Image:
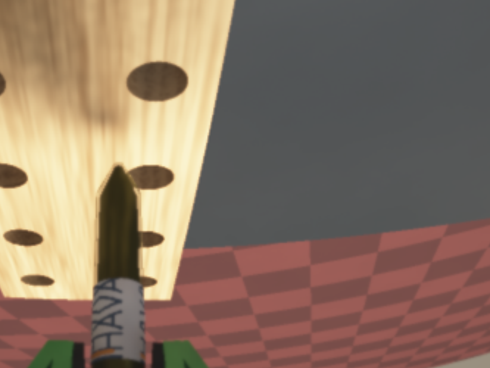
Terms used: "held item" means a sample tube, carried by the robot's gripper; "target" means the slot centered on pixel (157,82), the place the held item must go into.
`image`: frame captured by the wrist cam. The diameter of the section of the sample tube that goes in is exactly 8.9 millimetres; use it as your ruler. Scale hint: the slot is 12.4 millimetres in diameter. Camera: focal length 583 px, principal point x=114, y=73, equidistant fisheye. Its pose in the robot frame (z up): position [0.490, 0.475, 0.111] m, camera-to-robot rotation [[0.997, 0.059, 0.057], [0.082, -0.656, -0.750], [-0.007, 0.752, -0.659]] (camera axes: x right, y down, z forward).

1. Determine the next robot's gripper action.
Tilt the sample tube's rear end 8.6° further from the camera, pivoting on its tip. Move the sample tube 8.2 mm to the right and 14.5 mm nearer to the camera. Then guide it straight in.
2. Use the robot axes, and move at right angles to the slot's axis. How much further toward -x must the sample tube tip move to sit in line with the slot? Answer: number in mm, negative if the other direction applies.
-6.3
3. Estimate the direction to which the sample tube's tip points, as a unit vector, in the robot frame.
[0.01, -0.15, -0.99]
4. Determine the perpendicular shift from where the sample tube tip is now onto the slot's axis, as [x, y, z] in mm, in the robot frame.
[6.3, 15.5, 0.0]
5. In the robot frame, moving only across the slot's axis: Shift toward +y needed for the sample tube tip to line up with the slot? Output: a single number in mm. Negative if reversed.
15.5
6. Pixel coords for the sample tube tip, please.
x=118, y=165
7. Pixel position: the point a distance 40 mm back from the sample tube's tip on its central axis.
x=118, y=345
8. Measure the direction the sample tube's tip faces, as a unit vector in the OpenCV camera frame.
[0.01, -0.65, 0.76]
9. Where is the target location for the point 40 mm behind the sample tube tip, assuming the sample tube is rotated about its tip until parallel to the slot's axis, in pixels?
x=117, y=356
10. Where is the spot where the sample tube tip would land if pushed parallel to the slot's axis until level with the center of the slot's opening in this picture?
x=118, y=126
